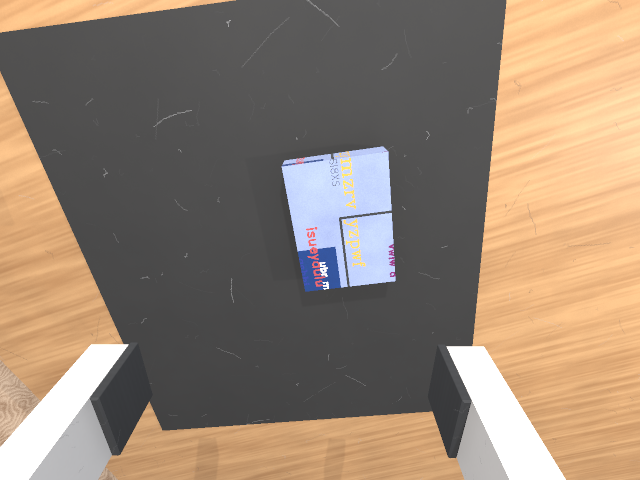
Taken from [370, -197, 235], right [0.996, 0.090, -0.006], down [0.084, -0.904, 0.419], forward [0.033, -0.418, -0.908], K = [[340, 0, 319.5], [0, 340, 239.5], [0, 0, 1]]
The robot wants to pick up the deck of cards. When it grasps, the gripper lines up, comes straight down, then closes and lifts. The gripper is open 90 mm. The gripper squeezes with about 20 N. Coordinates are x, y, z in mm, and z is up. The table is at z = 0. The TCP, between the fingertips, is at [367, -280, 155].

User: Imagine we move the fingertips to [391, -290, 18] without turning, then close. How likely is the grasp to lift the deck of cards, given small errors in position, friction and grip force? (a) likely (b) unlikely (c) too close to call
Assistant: c

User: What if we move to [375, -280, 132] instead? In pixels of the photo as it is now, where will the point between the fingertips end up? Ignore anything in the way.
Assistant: [314, 324]

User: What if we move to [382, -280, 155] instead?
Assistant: [336, 373]

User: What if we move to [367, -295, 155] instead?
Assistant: [286, 404]

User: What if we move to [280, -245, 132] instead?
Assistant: [33, 218]
